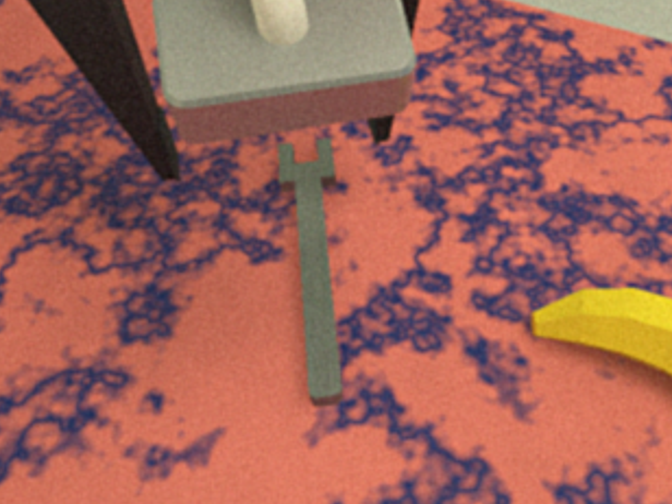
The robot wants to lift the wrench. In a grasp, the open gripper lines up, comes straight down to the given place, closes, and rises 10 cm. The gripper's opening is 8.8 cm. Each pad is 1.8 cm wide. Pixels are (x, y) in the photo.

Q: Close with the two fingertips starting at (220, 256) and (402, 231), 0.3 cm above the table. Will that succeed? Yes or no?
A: Yes
